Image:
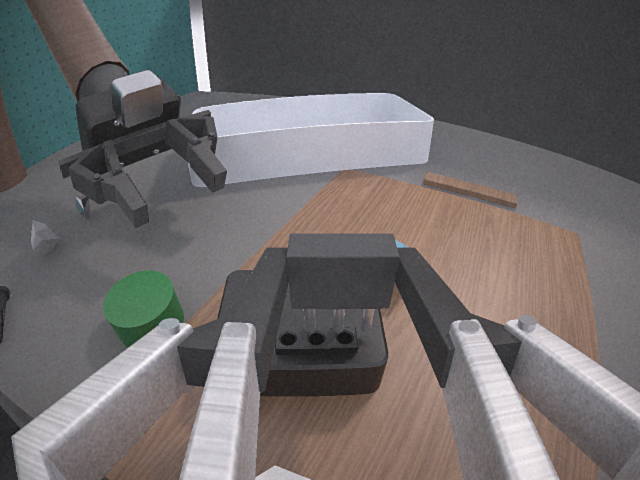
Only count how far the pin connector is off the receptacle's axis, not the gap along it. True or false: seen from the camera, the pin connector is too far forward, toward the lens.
False

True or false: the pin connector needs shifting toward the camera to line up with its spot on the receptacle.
True

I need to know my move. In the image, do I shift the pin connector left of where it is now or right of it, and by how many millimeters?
Left of it, 9.2 mm

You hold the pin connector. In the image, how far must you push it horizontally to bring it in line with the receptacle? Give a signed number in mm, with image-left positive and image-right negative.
+9.2 mm

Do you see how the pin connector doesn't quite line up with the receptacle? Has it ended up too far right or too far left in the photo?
It's ended up too far right.

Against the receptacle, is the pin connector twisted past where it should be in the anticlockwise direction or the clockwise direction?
clockwise
